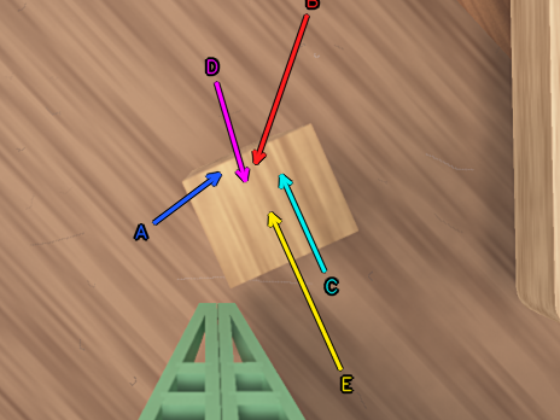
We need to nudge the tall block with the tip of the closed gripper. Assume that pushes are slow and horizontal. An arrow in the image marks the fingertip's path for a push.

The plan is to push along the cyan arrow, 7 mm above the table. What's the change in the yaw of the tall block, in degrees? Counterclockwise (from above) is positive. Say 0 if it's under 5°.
21
